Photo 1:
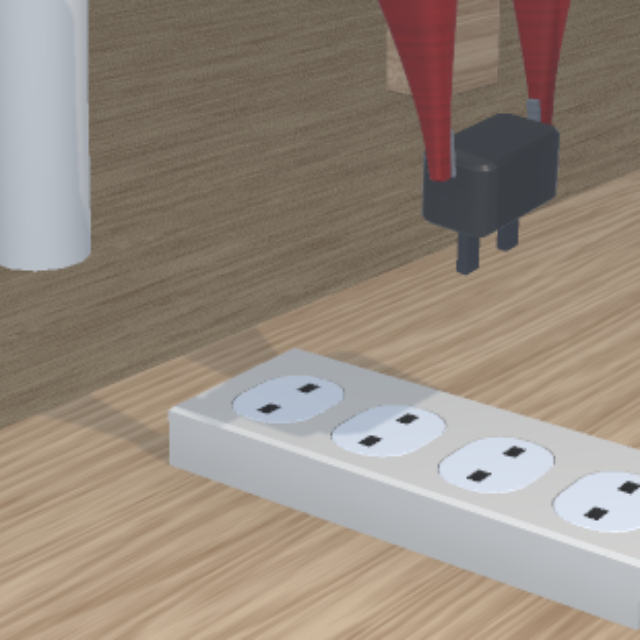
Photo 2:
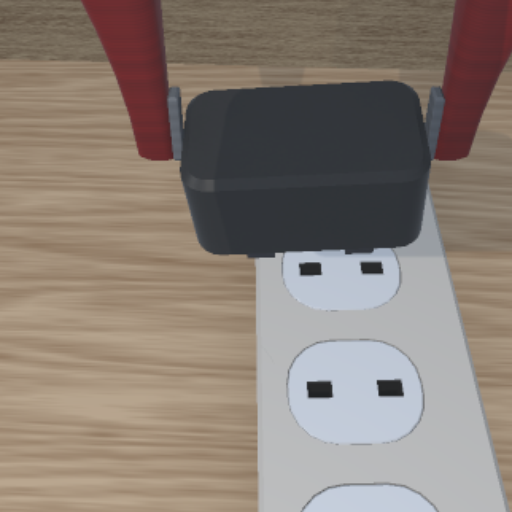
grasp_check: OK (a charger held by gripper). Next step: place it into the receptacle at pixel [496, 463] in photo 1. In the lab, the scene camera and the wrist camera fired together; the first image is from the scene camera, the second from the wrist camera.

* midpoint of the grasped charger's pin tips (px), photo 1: [487, 259]
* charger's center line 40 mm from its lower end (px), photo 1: [493, 142]
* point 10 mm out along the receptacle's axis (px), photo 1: [497, 436]
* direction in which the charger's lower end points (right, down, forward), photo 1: [-0.06, 0.94, 0.35]
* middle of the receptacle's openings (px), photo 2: [355, 388]
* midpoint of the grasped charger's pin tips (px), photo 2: [309, 249]
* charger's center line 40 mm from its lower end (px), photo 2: [302, 132]
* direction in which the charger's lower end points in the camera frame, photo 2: [0.08, 0.66, 0.74]
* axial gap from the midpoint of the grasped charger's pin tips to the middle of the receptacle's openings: 79.3 mm
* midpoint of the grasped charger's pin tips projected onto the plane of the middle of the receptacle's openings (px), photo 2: [298, 406]
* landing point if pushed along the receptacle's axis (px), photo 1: [480, 487]
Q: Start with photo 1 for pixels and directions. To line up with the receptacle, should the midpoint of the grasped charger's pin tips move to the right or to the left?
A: right
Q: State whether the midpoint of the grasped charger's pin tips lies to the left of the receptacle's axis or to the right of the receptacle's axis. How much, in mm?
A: left, 5.2 mm
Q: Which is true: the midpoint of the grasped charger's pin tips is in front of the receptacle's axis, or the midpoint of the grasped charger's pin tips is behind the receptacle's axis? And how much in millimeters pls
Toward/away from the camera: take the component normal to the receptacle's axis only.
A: in front, 17.8 mm
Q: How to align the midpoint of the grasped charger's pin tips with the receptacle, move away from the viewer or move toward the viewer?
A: away
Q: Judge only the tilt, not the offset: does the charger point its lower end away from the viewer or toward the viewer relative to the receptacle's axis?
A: away
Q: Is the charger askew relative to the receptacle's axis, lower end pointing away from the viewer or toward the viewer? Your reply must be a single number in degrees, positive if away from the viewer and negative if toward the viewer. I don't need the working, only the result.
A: 6
